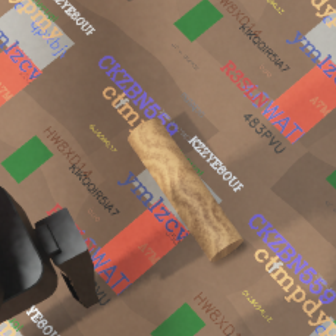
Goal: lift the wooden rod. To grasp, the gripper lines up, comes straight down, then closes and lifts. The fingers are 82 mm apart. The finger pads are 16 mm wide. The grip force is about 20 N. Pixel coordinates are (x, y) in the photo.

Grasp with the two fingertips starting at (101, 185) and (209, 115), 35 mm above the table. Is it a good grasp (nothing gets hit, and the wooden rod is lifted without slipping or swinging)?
No
